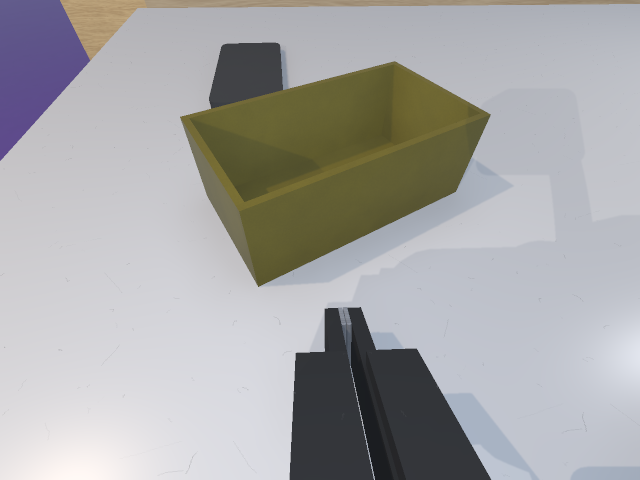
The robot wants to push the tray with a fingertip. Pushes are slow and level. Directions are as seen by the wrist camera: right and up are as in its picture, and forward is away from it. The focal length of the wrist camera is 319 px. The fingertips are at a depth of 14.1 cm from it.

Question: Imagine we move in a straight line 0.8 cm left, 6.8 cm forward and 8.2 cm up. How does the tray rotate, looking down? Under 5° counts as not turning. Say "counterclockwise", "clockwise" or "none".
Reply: clockwise

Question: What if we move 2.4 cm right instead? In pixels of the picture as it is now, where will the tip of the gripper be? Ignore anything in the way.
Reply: (396, 327)
